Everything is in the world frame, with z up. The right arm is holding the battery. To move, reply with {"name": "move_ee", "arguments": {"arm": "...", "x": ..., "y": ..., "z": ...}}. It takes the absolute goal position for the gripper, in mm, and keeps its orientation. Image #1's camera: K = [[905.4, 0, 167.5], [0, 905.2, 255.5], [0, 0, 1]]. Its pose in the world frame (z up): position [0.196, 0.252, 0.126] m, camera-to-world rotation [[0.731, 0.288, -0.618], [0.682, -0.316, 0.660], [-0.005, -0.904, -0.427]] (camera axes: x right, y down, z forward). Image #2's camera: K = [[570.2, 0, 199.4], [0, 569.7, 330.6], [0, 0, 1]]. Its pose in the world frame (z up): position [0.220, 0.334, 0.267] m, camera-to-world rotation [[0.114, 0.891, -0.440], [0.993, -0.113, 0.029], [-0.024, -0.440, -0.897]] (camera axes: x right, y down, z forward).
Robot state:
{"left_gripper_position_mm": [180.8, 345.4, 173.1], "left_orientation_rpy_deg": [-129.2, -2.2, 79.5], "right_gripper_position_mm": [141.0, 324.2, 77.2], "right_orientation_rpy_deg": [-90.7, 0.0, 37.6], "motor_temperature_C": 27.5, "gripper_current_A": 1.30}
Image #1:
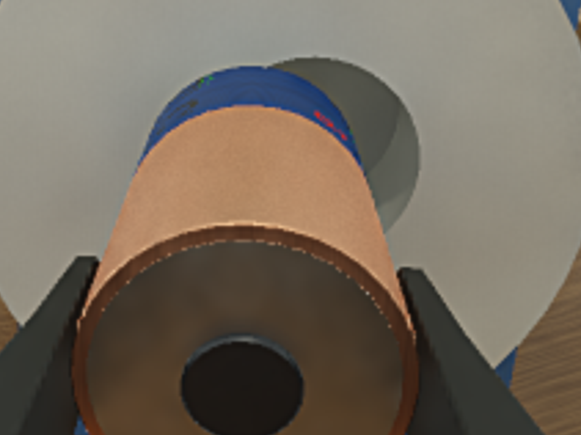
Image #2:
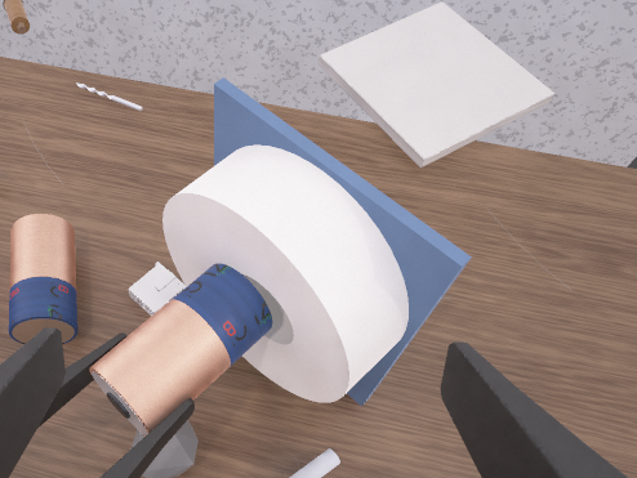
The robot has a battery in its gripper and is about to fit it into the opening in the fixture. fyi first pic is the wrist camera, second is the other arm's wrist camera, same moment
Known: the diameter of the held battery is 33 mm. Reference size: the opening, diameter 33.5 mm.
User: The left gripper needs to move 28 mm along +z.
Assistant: {"name": "move_ee", "arguments": {"arm": "left", "x": 180.8, "y": 345.4, "z": 201.1}}

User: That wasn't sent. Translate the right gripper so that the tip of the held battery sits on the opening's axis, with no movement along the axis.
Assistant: {"name": "move_ee", "arguments": {"arm": "right", "x": 148.3, "y": 329.6, "z": 78.1}}
